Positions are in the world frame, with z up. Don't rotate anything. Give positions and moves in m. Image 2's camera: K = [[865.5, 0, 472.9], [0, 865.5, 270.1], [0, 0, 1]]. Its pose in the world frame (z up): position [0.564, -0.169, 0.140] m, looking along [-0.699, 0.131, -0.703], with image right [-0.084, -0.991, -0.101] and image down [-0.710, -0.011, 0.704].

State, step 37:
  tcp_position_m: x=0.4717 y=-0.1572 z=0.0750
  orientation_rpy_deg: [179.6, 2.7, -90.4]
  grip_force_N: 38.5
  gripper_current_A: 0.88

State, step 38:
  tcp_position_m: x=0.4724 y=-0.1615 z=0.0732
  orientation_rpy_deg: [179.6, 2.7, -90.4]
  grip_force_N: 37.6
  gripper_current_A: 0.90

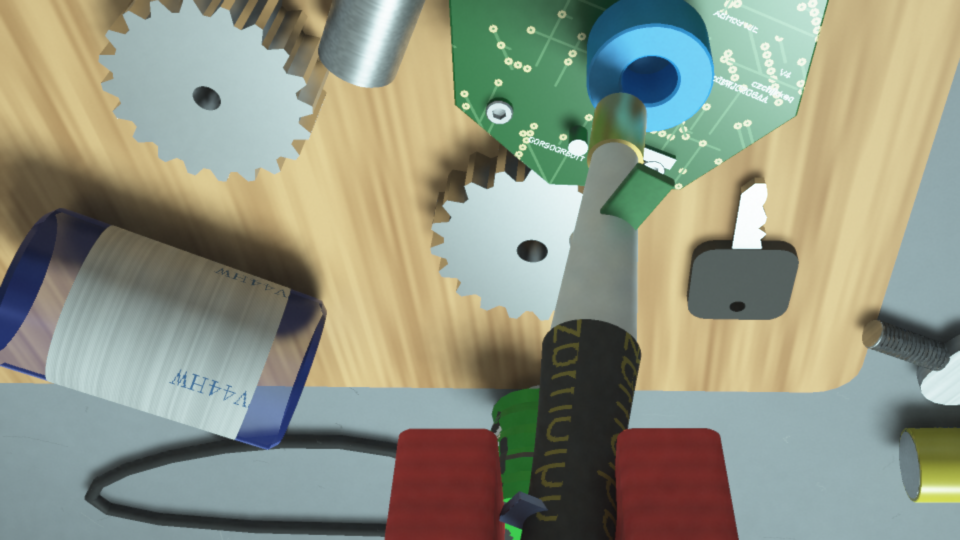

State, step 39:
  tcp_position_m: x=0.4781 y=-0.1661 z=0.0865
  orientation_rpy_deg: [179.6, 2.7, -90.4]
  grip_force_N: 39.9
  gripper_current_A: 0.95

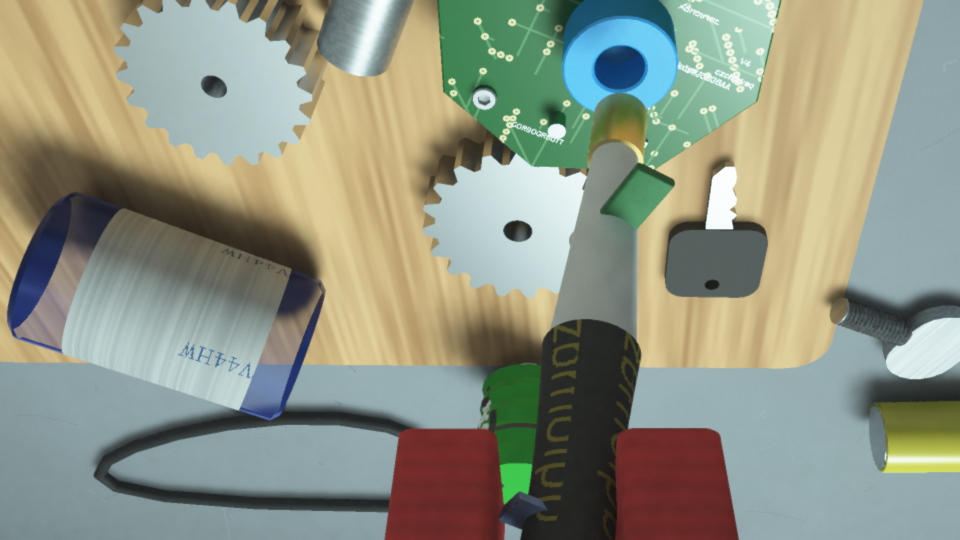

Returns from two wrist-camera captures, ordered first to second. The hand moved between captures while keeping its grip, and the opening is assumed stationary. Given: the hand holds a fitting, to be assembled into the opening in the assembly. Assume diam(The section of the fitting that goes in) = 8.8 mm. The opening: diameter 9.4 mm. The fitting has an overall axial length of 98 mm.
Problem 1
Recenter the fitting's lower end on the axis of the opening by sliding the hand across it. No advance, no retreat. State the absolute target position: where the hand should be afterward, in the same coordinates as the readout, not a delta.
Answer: x=0.4756 y=-0.1663 z=0.0865
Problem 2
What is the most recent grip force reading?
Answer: 39.9 N
